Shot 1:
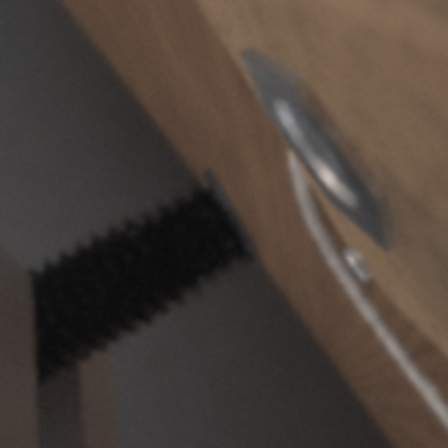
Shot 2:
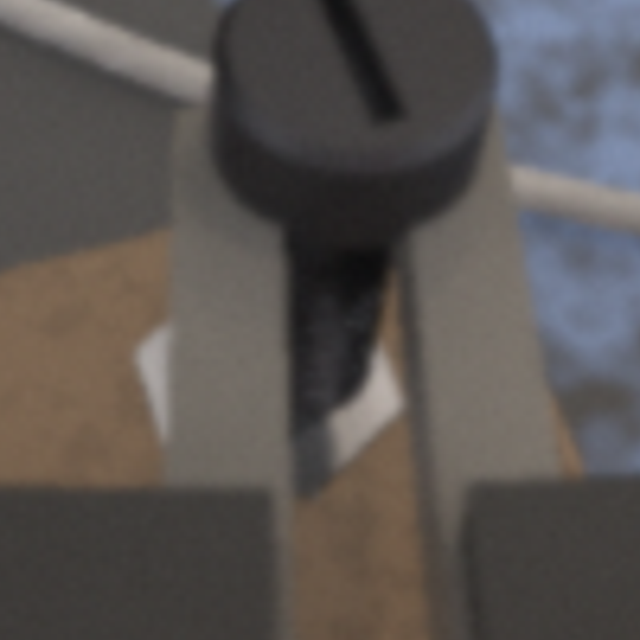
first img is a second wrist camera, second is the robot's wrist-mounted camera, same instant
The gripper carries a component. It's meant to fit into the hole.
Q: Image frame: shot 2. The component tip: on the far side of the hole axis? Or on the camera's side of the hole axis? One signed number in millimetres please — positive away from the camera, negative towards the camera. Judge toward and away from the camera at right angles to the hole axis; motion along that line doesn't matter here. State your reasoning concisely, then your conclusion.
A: Shot 2: tip at (312, 366), hole at (268, 379)
Shot 1: tip at (236, 214), hole at (315, 152)
Let g be the gap along the axis, d the offset away from shot 2's camera, and s the offset to the right in shot 2
s ≈ 3.5 mm
In shot 2 it looks 1.2 mm out along the axis: 0.4 g + 0.92 d - 0.02 s = 1.2
In shot 1 it looks 8.6 mm out along the axis: 0.98 g + 0.1 d - 0.14 s = 8.6
Solving: g = 9.6 mm, d = -2.8 mm
Answer: -2.8

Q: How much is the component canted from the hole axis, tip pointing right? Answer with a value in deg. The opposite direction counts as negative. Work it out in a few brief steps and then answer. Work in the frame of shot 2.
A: Tip at (312, 366)
30 mm back along its center line: (343, 152)
If it were straight, that would be at (325, 192)
The difference has a component of 16.2 px right
At about 14.56 px/mm, that's 16.2 / 14.56 = 1.1 mm
Its tail end leans asin(1.1 / 30) = 2° that way, so its tip points left
Answer: -2

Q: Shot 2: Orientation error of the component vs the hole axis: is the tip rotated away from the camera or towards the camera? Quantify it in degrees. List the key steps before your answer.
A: If it were straight, the component would be seen about 24° from end-on
It's seen about 31° from end-on
Its tail end leans 31 - 24 = 7° away from the camera, so its tip points towards the camera
Answer: 7° towards
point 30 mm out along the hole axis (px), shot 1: (52, 344)
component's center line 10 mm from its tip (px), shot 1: (136, 271)
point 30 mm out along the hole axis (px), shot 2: (273, 219)
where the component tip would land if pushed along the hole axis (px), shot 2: (308, 410)
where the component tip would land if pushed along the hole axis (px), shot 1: (323, 148)

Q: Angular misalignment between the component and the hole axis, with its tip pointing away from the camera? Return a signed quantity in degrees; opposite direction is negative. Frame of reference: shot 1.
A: -2
